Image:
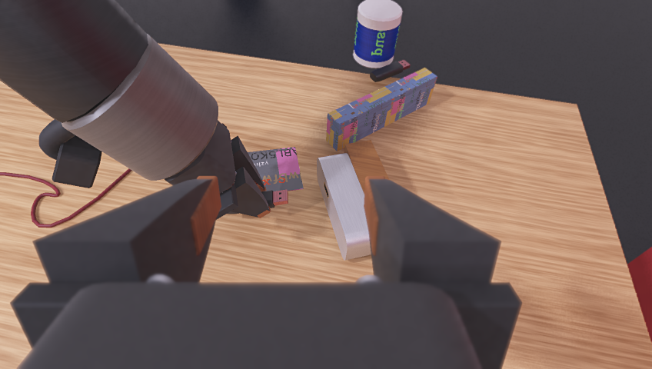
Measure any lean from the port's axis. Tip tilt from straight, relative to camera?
15° toward the camera.

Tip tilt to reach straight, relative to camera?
15° away from the camera.

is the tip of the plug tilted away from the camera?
no
